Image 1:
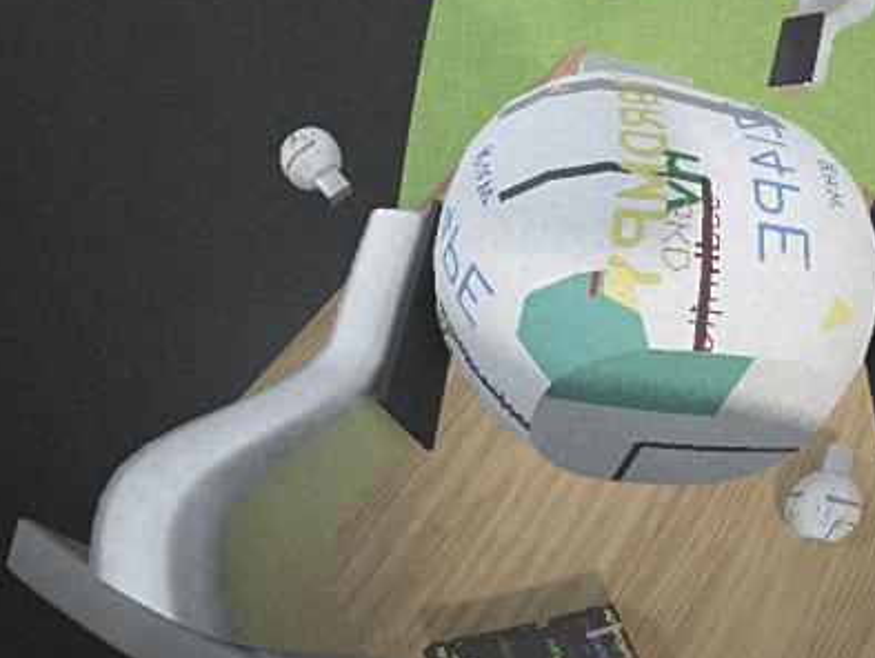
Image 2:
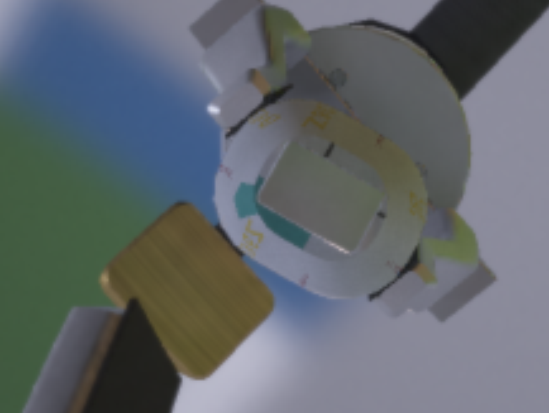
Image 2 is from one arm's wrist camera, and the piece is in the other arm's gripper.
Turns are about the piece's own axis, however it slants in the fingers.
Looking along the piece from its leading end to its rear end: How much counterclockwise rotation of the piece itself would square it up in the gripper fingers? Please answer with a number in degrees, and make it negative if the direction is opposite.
-19

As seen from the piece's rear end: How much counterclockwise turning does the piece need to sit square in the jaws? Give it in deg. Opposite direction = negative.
+19
